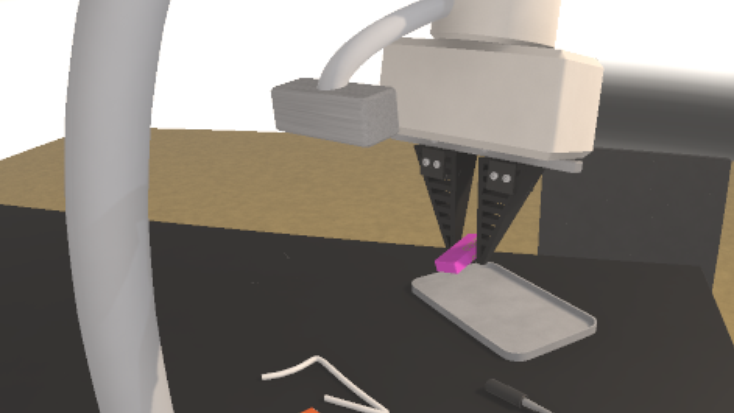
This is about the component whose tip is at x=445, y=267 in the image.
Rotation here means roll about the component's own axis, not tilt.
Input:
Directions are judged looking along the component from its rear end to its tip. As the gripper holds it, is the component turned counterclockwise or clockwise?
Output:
clockwise
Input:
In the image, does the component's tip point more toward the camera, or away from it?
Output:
toward
